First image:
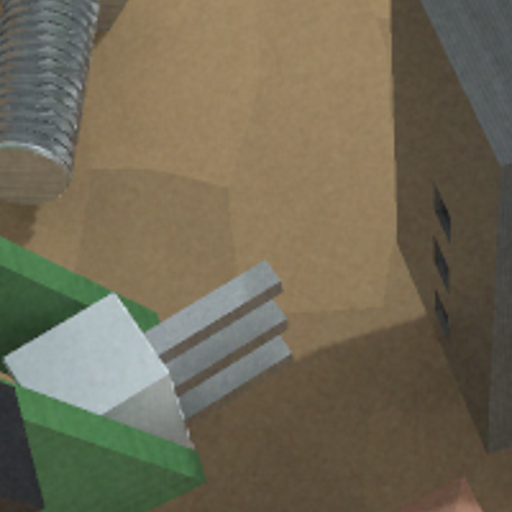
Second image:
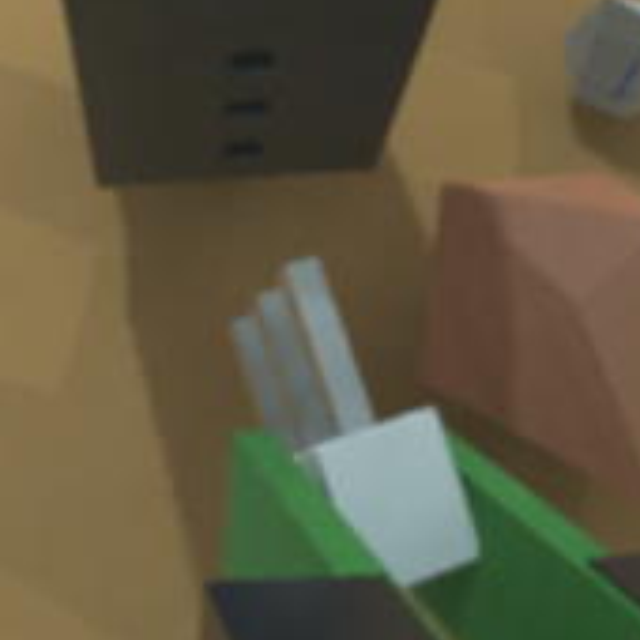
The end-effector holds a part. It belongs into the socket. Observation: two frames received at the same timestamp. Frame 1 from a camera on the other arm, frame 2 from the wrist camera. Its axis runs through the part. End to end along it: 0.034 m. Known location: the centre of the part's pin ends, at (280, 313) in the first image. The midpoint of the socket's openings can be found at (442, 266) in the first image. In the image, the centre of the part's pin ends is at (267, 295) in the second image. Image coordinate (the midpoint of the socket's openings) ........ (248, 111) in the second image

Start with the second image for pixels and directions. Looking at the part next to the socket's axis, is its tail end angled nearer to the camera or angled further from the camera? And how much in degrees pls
7° further
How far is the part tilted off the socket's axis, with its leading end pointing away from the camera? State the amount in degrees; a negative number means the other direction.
-7
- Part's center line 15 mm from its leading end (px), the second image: (310, 420)
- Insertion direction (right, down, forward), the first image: [0.93, -0.27, 0.23]
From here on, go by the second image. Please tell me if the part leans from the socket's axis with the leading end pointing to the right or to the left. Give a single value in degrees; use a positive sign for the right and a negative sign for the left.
-14
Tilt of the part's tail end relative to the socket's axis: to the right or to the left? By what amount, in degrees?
14° right
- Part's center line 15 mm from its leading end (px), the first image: (183, 373)
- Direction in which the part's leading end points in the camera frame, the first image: [0.81, -0.51, 0.28]
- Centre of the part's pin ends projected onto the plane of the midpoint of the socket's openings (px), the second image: (248, 111)
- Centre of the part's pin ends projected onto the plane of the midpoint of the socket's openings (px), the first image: (442, 266)
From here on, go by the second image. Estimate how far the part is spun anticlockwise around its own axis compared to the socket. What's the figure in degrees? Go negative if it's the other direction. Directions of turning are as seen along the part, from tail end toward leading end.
-9
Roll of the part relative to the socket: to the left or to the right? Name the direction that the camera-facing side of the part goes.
Right
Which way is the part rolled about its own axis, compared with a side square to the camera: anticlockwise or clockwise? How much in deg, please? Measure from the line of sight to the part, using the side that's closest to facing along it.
18° clockwise
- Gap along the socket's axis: 0.0230 m
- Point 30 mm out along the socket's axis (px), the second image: (273, 355)
